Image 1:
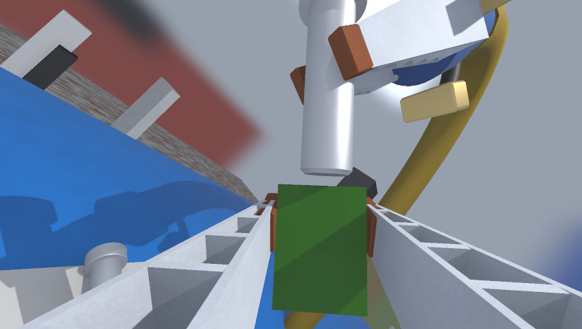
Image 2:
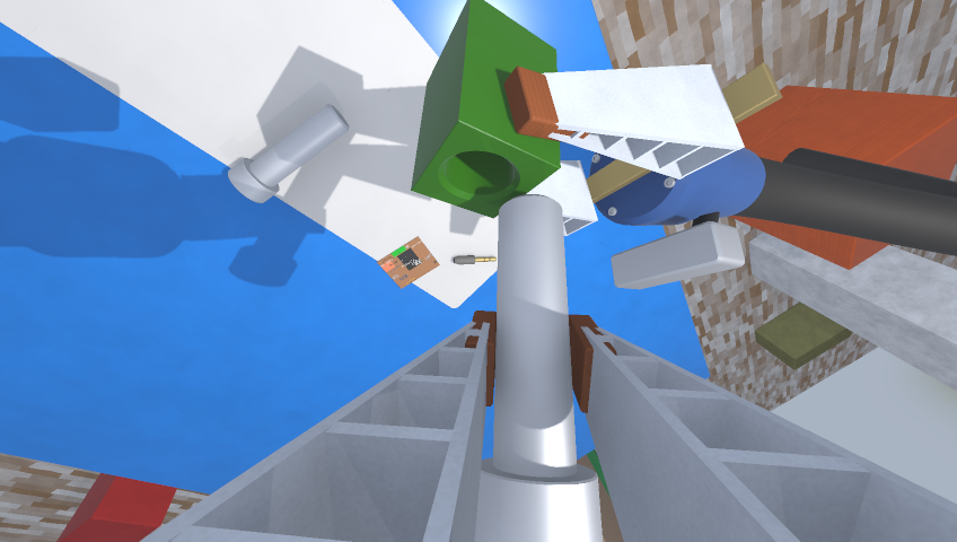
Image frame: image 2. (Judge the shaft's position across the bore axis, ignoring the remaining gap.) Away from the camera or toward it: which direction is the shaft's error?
Away from the camera.
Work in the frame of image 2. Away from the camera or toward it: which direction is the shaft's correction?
Toward the camera.
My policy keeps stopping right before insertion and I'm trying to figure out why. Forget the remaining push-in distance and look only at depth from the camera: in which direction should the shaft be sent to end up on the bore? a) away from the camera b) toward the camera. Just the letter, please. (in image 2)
b
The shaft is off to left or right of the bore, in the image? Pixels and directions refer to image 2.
Right
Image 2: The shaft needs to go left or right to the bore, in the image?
Left
